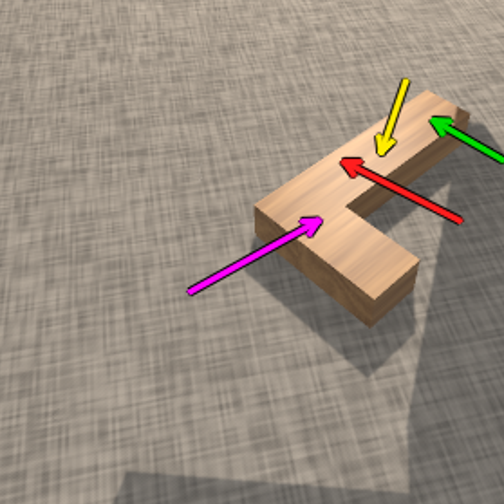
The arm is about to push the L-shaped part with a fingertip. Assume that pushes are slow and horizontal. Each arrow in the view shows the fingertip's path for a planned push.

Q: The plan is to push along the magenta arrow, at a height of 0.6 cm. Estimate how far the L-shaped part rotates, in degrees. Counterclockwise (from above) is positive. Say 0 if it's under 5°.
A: 0
